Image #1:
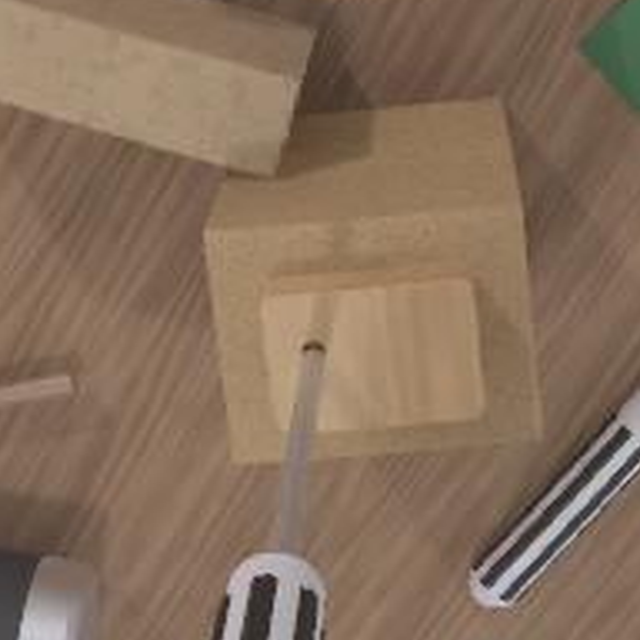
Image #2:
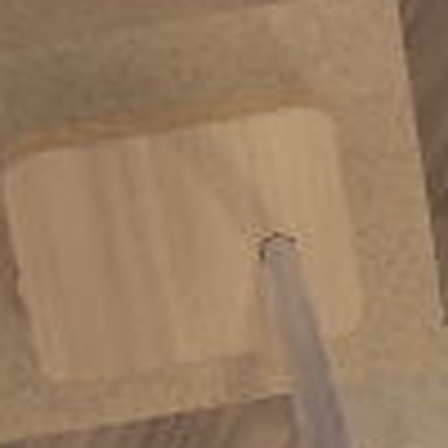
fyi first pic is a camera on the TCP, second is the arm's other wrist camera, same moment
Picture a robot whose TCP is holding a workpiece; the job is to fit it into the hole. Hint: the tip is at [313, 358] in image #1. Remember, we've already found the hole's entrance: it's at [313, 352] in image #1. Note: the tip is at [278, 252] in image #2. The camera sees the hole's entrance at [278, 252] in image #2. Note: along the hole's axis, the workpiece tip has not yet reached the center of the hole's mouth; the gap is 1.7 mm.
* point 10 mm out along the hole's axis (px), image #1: [310, 373]
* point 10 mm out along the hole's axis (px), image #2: [285, 281]
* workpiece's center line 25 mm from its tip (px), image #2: [297, 328]
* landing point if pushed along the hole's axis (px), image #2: [276, 247]
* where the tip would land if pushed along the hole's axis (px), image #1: [314, 355]

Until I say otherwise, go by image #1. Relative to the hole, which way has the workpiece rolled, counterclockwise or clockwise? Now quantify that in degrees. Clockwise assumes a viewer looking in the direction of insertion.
Hard to tell from this view: probably between 26 degrees clockwise and 4 degrees counterclockwise. A closer look or another angle would help.

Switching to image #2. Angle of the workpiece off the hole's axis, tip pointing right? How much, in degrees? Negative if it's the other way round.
0

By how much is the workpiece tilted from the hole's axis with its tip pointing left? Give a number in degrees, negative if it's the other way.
0
